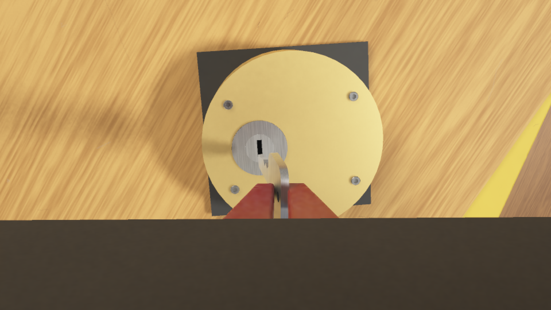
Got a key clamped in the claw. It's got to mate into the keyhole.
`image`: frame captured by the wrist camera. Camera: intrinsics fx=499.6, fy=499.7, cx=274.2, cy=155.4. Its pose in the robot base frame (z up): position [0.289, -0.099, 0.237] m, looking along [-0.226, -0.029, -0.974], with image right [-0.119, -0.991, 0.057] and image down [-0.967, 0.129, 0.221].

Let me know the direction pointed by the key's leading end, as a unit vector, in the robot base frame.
[0.10, 0.13, -0.99]
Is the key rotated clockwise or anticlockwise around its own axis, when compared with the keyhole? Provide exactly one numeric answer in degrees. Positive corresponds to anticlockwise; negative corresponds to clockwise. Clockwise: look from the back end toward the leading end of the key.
-3
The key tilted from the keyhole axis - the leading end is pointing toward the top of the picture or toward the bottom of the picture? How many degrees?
5° up
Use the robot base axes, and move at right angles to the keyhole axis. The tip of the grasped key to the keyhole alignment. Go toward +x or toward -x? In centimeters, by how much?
0.10 cm +x
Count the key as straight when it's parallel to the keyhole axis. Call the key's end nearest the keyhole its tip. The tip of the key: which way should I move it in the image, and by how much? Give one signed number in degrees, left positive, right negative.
-8°
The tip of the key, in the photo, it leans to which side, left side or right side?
left
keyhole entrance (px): (259, 148)
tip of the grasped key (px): (260, 157)
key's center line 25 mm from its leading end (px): (270, 175)
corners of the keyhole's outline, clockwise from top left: (256, 140), (261, 139), (262, 156), (257, 156)
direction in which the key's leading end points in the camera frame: [-0.19, -0.30, 0.93]
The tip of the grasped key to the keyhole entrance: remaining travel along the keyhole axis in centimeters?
Hard to tell from nearly end-on: probably 0.20 to 2.70 cm. A look from the side would settle it.
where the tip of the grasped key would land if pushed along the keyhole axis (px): (259, 150)
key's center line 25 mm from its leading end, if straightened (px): (261, 170)
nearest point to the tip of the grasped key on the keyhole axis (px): (260, 154)
